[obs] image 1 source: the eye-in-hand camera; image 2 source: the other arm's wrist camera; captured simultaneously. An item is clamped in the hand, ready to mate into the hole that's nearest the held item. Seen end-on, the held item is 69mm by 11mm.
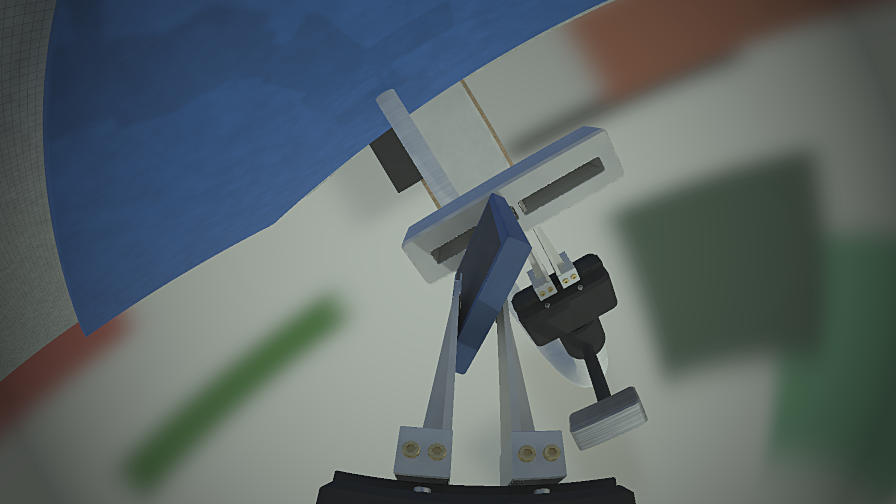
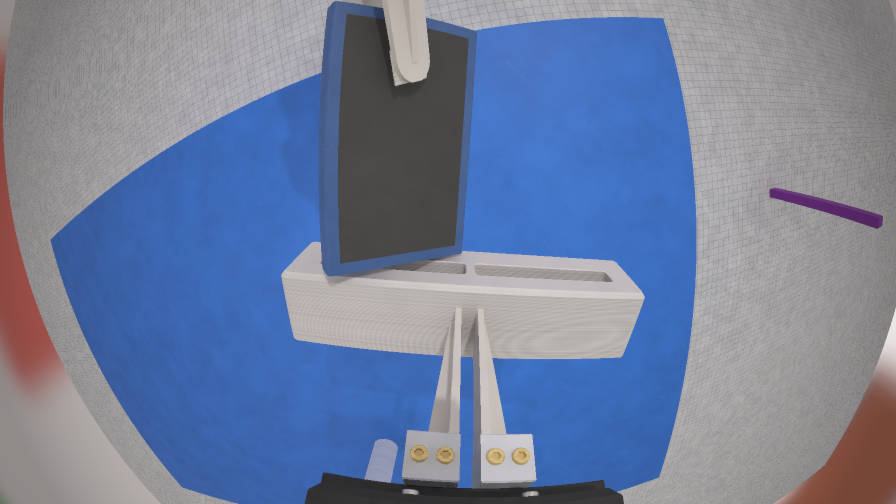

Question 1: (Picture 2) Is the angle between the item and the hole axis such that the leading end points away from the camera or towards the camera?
towards

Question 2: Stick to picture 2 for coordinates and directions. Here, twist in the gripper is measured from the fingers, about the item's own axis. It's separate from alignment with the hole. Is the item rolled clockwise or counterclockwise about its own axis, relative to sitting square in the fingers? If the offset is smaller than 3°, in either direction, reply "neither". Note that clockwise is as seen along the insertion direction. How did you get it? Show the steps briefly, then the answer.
Across its leading end, its midline runs from (324, 272) to (456, 250)
Square in the fingers, that would run from (337, 282) to (440, 244)
So it's rolled about 20° clockwise
So: clockwise

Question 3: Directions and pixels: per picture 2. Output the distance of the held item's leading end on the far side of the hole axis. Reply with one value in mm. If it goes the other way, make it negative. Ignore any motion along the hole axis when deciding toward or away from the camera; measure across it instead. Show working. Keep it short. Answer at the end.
Picture 2: leading end at (396, 260), hole at (392, 263)
Picture 1: leading end at (479, 238), hole at (474, 235)
Let g be the gap along the axis, d the offset away from picture 2's camera, and s the offset to the right in picture 2
s ≈ 2.0 mm
In picture 2 it looks 1.4 mm out along the axis: 0.9 g + 0.44 d = 1.4
In picture 1 it looks 2.6 mm out along the axis: 0.35 g - 0.79 d - 0.51 s = 2.6
Solving: g = 3.1 mm, d = -3.2 mm
So: -3.2

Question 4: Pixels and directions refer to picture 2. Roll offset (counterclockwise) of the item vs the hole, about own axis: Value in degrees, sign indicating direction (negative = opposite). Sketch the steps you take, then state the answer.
Across its leading end, its midline runs from (324, 272) to (456, 250)
Matched to the hole, that would run from (326, 255) to (471, 265)
So it's rolled about 36° counterclockwise
So: +36
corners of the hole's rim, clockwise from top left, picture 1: (429, 252), (512, 205), (519, 218), (438, 264)
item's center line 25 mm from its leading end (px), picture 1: (480, 249)
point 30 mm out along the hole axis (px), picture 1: (476, 251)
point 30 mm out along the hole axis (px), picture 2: (392, 202)
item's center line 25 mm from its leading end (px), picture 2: (397, 207)
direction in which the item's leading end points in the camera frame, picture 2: [-0.06, 0.94, 0.33]
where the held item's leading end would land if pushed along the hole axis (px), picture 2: (396, 266)
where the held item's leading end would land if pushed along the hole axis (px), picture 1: (479, 237)
